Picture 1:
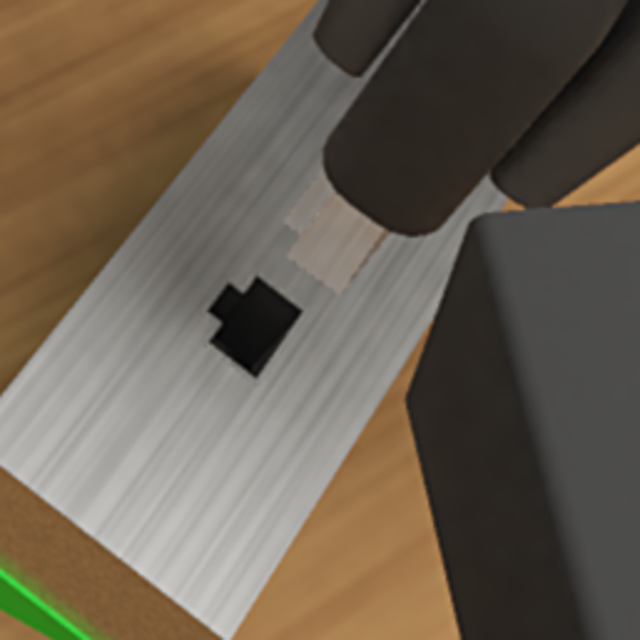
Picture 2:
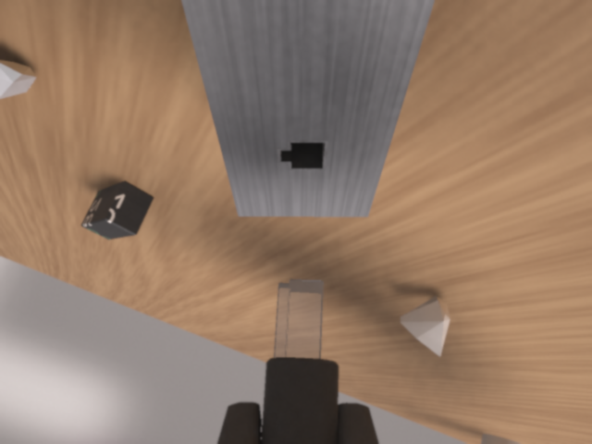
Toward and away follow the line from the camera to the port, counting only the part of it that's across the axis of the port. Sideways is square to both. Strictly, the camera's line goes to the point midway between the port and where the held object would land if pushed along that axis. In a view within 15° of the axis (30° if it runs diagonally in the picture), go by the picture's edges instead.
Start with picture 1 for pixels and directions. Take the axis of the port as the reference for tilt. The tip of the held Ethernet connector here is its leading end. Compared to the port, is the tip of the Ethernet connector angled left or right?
Right.

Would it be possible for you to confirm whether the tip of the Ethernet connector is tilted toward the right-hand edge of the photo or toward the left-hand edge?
It is tilted toward the right-hand edge.

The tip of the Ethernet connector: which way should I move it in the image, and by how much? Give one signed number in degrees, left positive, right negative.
2°

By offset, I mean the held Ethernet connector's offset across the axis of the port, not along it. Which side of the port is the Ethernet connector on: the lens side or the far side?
the lens side

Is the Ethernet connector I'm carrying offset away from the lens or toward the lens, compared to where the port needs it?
It's offset toward the lens.

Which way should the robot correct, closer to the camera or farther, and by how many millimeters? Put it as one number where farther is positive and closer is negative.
+5.2 mm
